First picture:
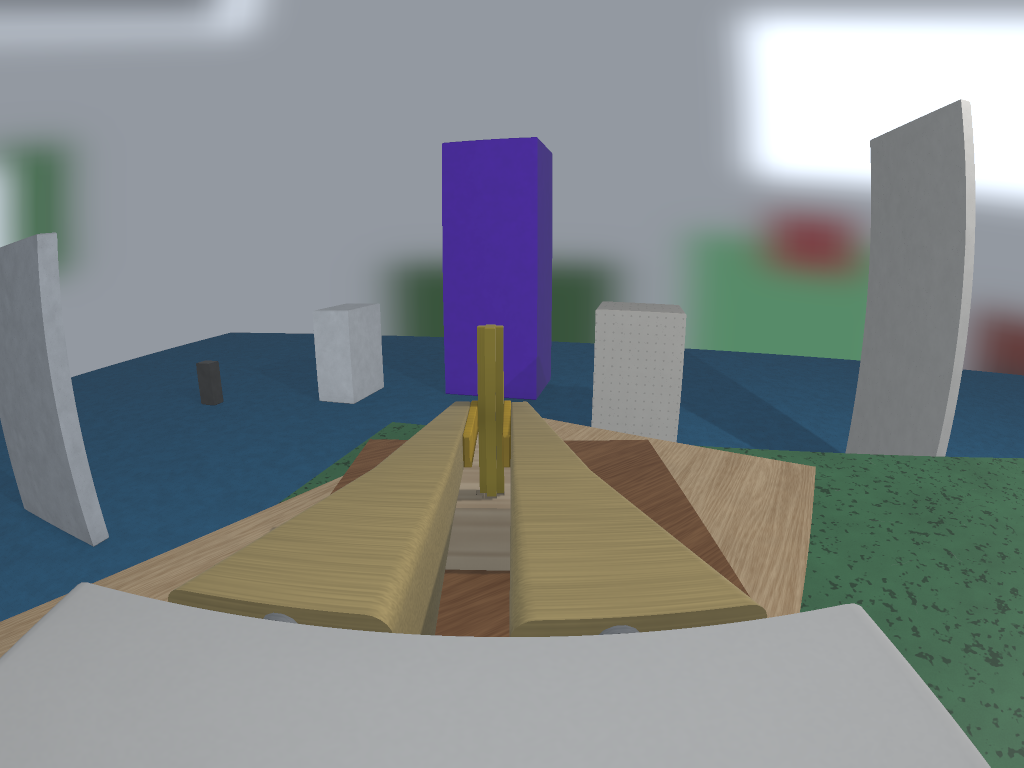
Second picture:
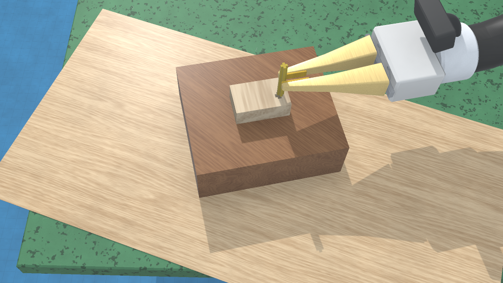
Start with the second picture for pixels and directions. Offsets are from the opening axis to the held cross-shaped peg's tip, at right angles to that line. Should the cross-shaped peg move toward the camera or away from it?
toward

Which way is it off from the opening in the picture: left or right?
Right

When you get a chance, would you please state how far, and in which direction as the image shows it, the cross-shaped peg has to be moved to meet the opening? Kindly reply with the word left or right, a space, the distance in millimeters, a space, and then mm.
left 1 mm
